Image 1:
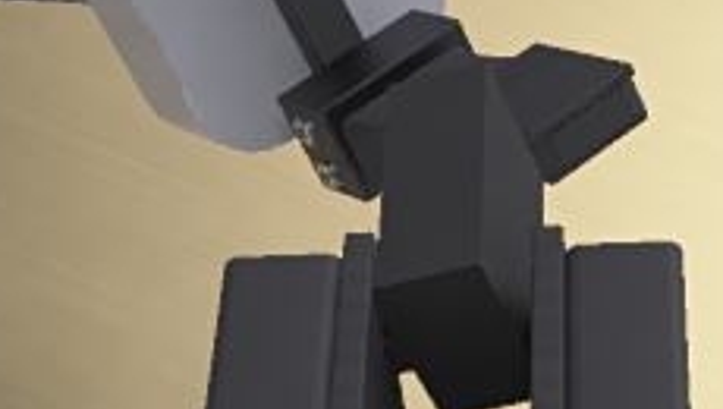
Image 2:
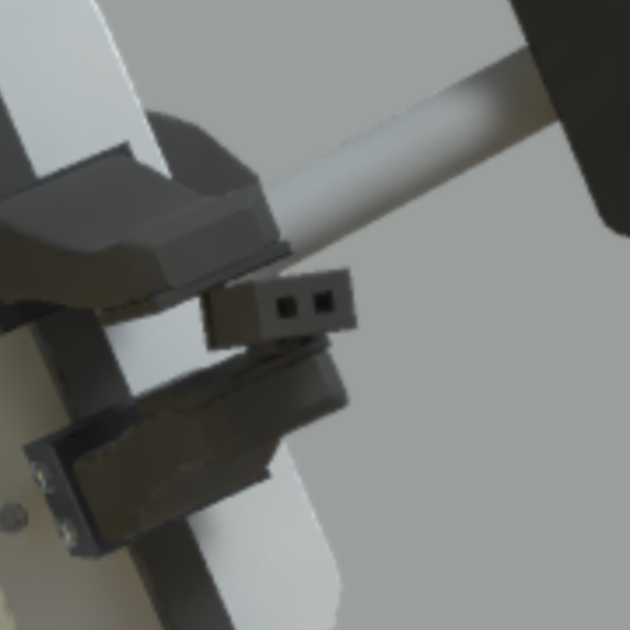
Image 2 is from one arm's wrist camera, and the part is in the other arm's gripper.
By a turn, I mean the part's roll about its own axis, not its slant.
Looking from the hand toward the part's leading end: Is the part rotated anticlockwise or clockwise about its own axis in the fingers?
anticlockwise
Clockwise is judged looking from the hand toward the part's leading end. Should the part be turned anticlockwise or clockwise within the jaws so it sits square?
clockwise
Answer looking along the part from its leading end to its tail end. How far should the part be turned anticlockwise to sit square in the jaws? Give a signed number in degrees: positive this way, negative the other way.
16
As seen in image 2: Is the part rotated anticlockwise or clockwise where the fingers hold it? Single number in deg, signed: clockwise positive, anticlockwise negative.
16
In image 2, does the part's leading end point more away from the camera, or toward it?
toward
